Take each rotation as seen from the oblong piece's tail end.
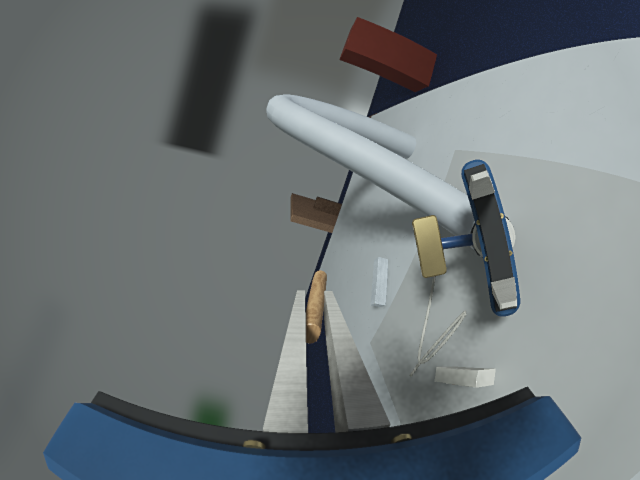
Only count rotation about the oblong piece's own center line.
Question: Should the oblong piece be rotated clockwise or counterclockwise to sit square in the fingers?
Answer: Counterclockwise
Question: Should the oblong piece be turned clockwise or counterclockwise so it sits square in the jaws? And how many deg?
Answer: 15 degrees counterclockwise
